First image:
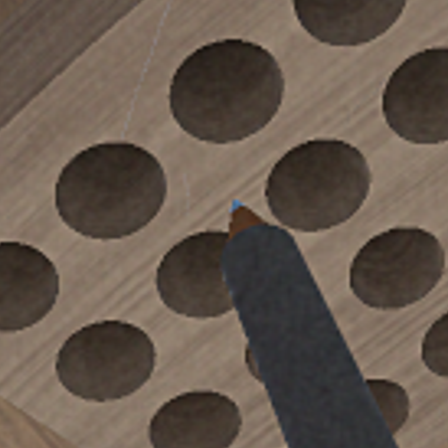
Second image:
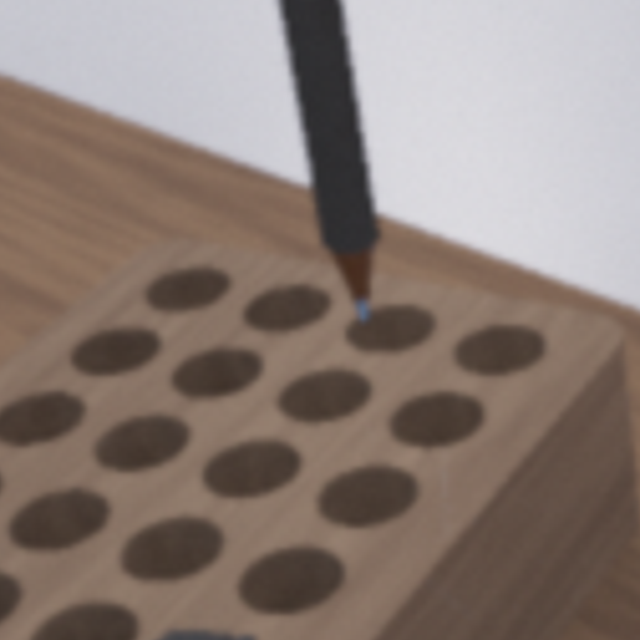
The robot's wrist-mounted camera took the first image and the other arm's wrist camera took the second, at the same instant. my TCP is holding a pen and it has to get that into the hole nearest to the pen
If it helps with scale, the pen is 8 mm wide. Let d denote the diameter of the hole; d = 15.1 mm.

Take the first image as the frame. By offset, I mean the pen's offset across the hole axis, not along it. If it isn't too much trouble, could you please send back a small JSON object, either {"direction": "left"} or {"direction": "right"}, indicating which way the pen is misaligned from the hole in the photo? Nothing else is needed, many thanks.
{"direction": "left"}

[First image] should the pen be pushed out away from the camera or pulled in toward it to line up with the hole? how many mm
pushed out away from the camera, 1.7 mm

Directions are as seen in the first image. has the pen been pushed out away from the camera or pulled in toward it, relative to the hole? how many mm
pulled in toward the camera, 1.7 mm

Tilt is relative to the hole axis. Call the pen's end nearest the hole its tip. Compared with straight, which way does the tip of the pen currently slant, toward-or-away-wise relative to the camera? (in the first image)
Away from the camera

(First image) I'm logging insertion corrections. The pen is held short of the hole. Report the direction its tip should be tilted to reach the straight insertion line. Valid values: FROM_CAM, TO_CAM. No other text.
TO_CAM

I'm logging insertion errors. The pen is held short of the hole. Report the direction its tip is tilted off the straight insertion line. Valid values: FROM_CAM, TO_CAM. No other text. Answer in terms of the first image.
FROM_CAM
